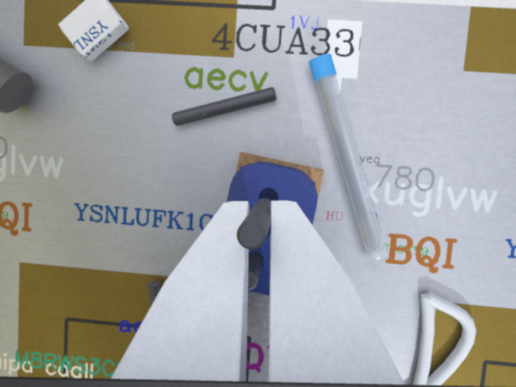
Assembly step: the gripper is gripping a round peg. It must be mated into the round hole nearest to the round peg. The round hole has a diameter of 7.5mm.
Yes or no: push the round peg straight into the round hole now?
Yes. It's lined up and straight, so push it straight in.
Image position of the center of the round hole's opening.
(268, 197)
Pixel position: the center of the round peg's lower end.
(264, 207)
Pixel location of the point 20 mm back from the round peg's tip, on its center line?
(260, 216)
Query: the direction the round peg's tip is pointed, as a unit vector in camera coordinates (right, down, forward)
[0.08, -0.09, 0.99]
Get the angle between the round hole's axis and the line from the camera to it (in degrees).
7
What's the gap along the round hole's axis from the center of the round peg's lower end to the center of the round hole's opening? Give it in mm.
Unclear from nearly end-on: roughly 18 to 36 mm. A look from the side would settle it.
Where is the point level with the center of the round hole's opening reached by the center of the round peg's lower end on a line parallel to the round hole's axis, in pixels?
(269, 198)
